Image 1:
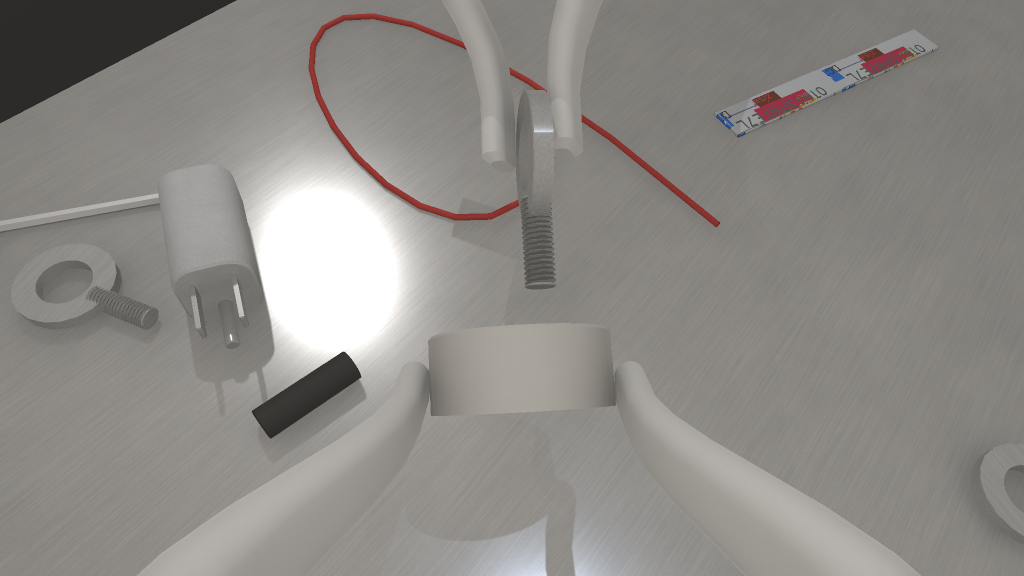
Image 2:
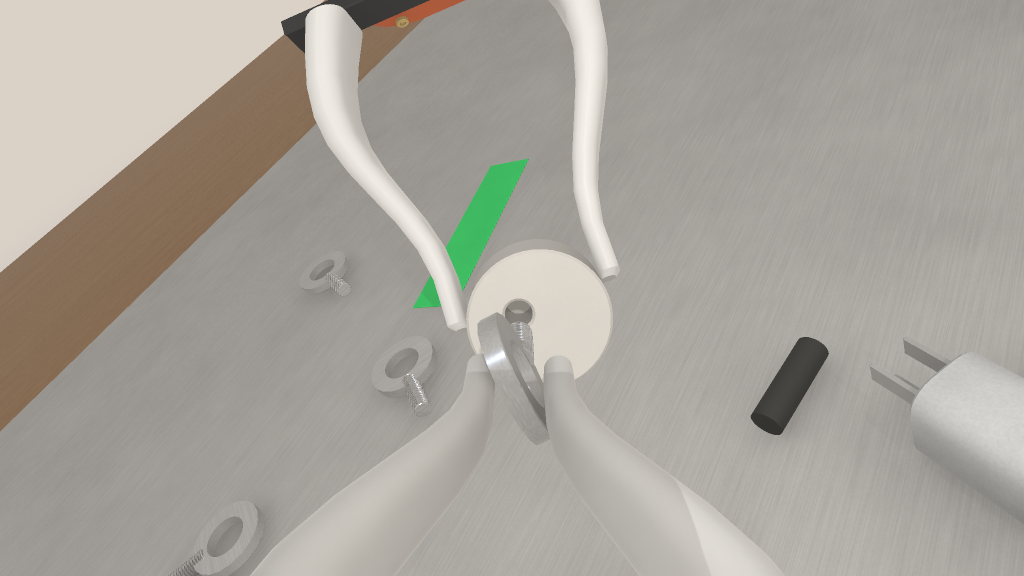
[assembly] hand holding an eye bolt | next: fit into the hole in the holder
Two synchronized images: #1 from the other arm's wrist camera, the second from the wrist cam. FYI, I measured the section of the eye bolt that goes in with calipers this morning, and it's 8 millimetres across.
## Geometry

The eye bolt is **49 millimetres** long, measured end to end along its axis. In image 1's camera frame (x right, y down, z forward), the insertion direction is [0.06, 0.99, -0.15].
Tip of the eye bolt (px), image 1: [540, 287]
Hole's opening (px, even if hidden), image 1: [540, 330]
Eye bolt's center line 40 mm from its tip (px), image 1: [531, 131]
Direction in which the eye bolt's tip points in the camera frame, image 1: [0.05, 0.99, -0.15]
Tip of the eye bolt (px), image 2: [518, 334]
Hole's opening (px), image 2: [518, 314]
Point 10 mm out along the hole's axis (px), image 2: [518, 324]
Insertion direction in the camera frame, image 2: [0.00, -0.25, 0.97]
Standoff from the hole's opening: 10.9 mm
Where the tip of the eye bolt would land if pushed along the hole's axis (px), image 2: [518, 323]
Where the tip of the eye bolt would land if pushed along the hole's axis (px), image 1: [543, 331]
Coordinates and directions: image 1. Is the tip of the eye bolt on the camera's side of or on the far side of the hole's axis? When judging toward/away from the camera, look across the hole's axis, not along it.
Far side
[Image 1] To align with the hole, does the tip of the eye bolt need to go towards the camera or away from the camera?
Towards
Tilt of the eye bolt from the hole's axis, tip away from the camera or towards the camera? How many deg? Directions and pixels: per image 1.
0°
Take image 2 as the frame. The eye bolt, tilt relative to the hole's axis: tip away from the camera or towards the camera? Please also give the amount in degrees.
0°
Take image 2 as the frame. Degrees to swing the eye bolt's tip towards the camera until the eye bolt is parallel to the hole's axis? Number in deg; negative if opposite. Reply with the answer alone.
0
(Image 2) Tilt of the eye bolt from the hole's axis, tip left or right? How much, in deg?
0°
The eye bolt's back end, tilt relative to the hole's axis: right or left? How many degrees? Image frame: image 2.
0°
